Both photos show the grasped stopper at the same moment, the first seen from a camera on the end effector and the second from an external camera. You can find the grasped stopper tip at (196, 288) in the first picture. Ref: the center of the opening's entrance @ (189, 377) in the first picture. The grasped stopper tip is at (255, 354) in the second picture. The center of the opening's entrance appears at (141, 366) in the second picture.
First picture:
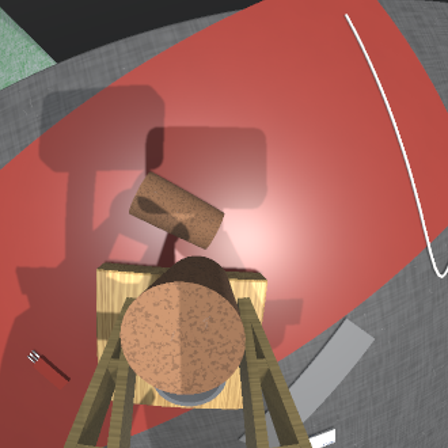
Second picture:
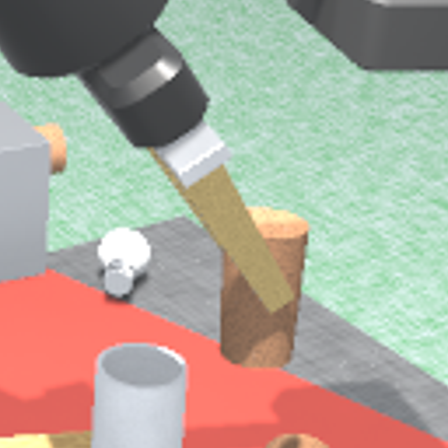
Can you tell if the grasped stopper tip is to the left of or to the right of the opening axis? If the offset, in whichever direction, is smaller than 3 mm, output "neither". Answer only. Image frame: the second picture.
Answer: right

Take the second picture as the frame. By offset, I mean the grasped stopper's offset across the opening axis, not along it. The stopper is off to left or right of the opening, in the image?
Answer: Right

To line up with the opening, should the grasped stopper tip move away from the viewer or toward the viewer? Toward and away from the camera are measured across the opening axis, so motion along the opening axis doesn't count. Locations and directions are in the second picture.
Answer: toward

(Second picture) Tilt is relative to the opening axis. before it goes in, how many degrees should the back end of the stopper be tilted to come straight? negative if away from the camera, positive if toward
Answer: +6°
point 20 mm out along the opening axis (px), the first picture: (189, 409)
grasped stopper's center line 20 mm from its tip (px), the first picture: (191, 305)
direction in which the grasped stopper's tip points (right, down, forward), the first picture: [0.09, -0.04, 0.99]
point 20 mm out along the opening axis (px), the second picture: (145, 311)
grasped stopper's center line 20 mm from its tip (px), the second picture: (260, 297)
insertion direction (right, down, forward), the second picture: [0.03, 0.92, 0.40]
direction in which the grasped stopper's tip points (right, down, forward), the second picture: [0.00, 0.95, 0.31]
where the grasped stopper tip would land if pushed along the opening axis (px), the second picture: (255, 357)
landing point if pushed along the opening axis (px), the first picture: (196, 287)

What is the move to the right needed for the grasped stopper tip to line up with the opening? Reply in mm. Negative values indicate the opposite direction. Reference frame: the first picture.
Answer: -4
